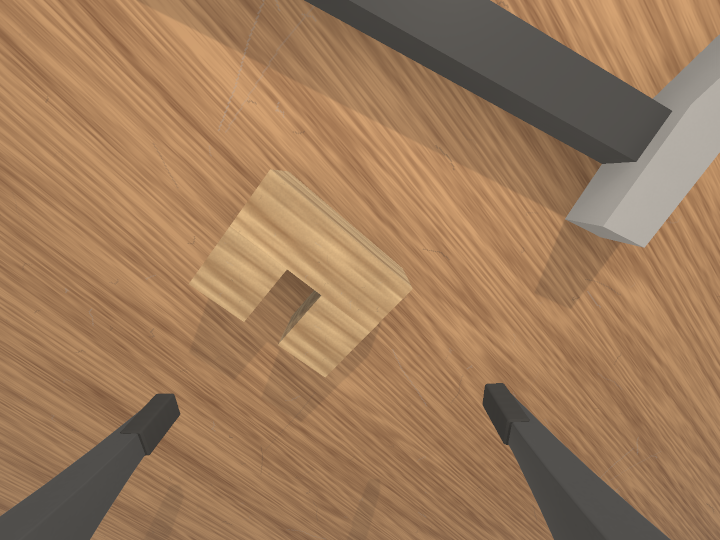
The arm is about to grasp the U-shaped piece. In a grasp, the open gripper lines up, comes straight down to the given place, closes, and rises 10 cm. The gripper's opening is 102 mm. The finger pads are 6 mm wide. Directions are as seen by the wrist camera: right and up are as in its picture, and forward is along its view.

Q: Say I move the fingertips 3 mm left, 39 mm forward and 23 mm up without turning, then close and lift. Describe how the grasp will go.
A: It's held firmly, and lifts cleanly.
